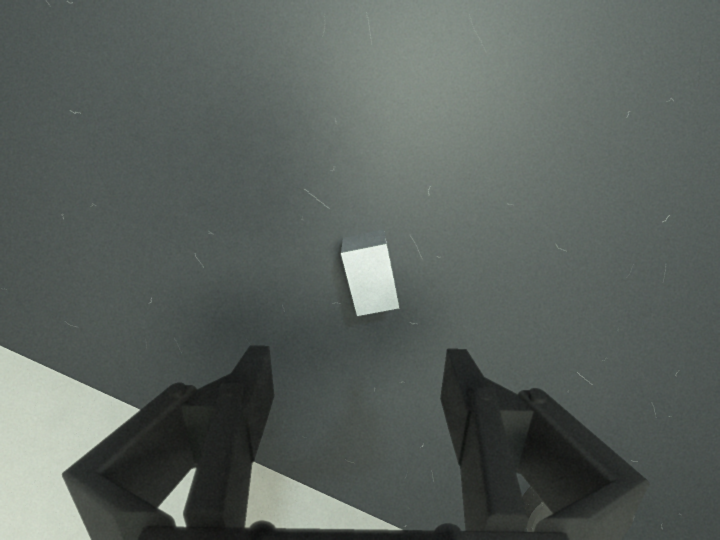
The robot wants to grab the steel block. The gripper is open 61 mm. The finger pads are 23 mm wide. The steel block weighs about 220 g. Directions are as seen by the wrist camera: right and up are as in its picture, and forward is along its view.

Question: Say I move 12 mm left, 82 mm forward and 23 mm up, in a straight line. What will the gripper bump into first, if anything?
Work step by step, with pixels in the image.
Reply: Path of the gripper's tip: (357, 373) to (337, 294)
Height above the table: 117 mm to 32 mm
Nothing is in the way.
Answer: Nothing
